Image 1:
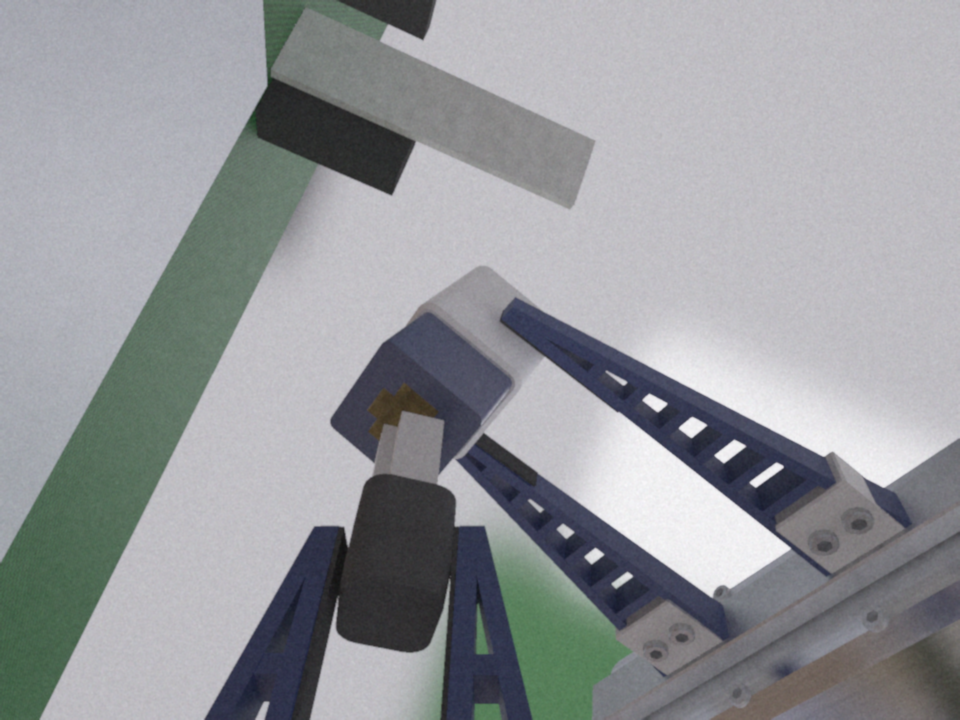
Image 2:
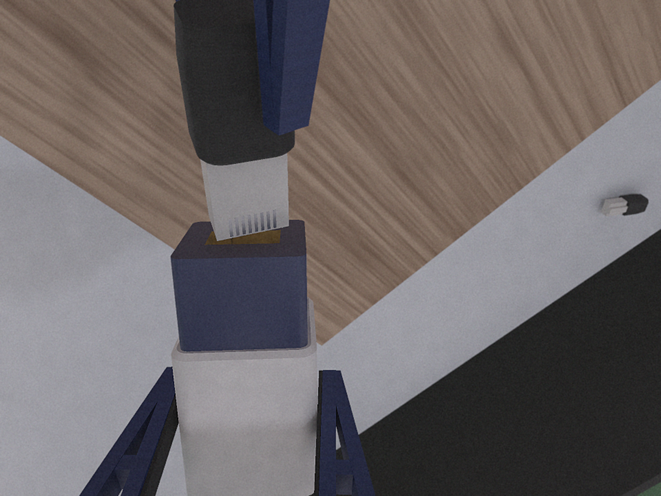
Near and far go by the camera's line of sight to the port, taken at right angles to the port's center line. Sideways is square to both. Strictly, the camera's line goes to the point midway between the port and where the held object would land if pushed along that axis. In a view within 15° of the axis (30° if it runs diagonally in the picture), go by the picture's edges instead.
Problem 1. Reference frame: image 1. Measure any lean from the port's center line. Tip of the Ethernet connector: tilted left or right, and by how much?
Left by 22°
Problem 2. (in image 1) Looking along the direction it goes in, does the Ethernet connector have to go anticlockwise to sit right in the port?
No
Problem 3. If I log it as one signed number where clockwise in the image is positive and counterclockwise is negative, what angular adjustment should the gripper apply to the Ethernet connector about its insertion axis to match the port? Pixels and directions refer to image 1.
18°
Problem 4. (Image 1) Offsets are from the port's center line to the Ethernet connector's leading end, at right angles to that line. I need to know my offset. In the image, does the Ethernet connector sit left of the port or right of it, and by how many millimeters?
Right of it, 3.8 mm
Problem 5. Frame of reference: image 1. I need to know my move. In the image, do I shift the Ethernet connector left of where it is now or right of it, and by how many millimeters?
Left of it, 3.8 mm
